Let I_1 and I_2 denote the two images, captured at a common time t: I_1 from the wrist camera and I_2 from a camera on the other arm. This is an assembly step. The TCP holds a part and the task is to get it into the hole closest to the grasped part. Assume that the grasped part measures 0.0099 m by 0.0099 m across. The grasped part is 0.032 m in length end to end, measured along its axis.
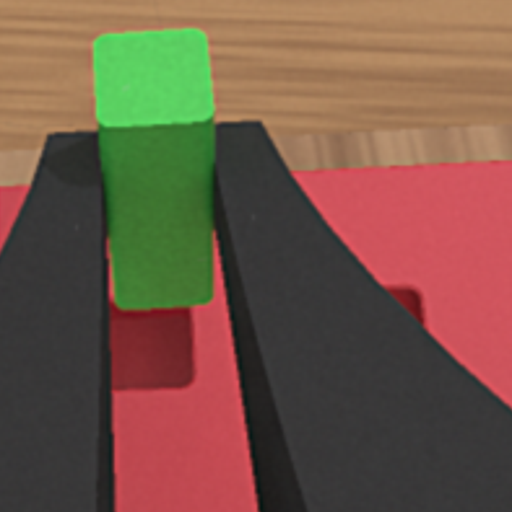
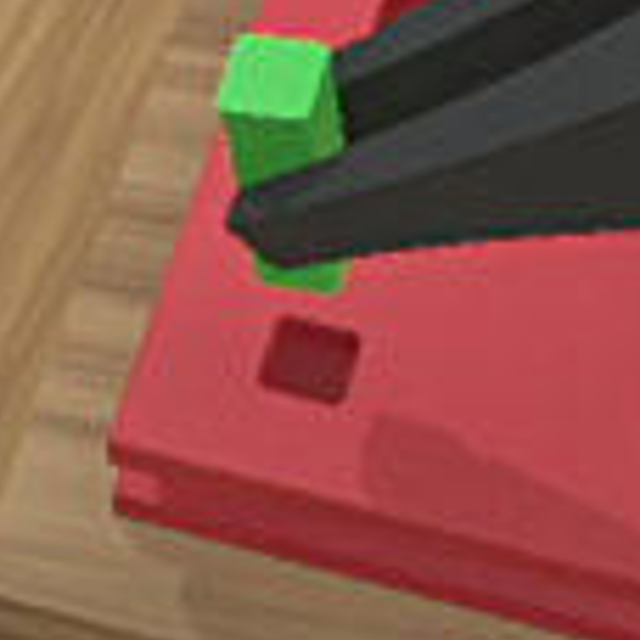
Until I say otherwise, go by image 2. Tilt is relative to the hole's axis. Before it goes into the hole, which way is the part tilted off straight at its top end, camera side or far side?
Far side
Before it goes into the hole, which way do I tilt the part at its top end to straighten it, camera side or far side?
Camera side
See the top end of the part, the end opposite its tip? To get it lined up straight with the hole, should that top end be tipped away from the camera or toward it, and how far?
Toward the camera, 3.5 degrees.
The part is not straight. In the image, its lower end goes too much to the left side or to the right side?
right
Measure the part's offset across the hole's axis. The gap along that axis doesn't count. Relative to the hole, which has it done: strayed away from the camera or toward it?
away
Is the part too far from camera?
Yes
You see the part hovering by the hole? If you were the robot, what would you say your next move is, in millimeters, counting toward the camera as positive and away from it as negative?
+3 mm
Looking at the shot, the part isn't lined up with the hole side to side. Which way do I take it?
Right
